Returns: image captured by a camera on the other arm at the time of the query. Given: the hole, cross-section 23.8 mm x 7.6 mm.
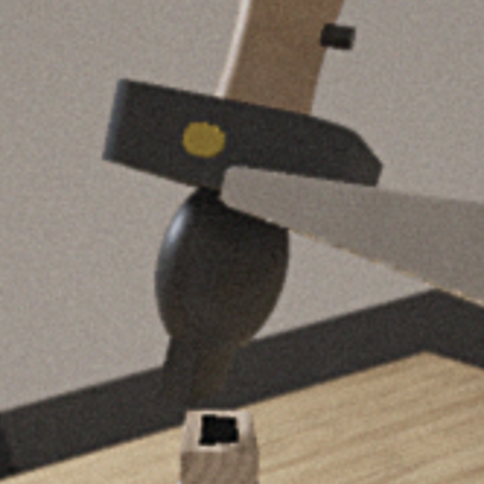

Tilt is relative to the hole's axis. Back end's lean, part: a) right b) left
a

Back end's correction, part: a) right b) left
b

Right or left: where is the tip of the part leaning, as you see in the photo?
left

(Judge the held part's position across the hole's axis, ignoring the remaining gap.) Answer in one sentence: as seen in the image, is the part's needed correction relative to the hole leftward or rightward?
Its needed correction is rightward.

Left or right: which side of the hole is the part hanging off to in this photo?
left

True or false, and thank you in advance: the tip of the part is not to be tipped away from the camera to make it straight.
True
